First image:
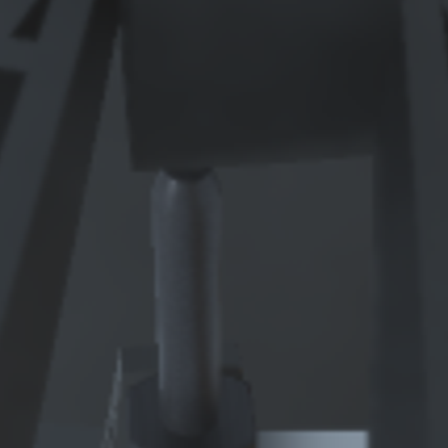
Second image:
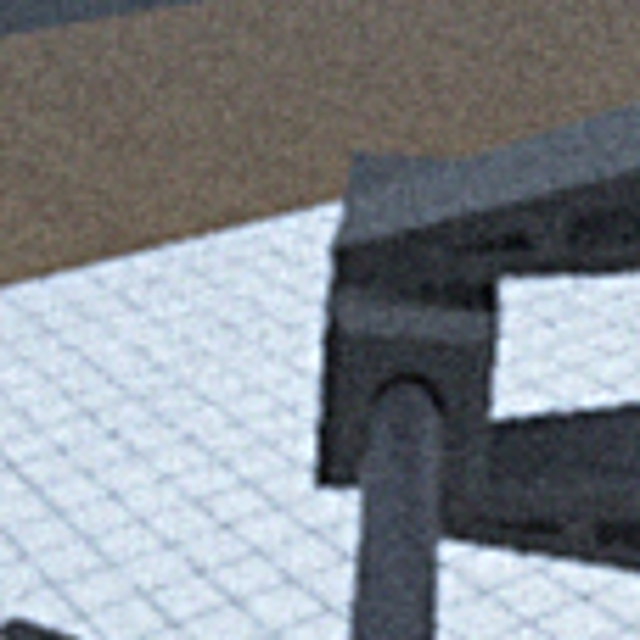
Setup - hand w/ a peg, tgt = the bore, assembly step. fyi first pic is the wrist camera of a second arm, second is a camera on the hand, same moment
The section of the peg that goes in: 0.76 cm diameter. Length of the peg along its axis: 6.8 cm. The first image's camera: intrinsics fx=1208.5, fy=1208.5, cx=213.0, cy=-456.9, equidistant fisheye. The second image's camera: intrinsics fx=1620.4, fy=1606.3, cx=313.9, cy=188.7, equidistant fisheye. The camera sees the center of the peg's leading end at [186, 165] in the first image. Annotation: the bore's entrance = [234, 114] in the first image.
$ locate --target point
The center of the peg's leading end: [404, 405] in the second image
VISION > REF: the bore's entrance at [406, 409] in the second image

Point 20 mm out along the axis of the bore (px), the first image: [224, 235]
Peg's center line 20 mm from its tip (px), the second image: [399, 512]
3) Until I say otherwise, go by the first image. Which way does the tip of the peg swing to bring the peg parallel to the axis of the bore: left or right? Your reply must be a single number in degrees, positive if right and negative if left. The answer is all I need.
2
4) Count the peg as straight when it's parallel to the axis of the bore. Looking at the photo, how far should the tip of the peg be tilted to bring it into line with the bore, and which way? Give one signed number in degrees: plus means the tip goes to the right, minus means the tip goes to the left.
2°
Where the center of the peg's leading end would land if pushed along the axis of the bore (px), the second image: [407, 372]
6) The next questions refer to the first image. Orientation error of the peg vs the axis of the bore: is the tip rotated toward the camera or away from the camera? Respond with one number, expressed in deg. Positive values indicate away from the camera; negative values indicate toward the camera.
0
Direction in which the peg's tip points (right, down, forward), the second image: [0.07, -0.38, 0.92]
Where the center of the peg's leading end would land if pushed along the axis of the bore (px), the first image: [189, 115]
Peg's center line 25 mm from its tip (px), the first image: [188, 302]
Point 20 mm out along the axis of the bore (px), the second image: [399, 504]
